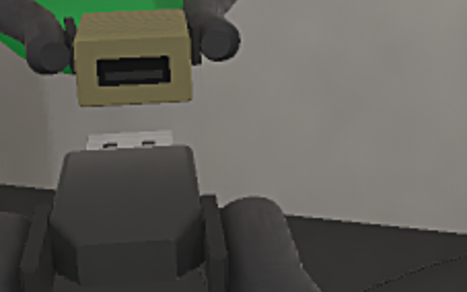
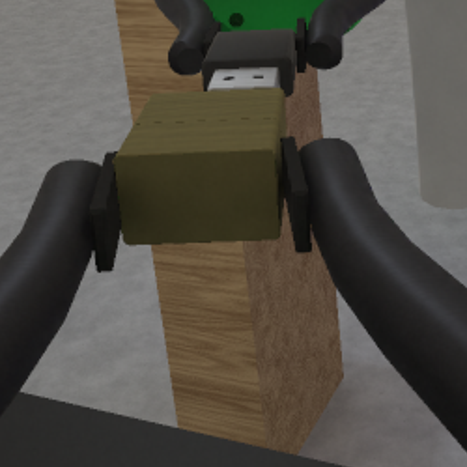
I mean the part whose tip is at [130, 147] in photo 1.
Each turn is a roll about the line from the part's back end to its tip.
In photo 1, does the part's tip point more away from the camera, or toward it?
Away
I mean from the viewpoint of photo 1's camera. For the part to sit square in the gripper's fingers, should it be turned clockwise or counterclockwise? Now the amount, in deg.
0 deg
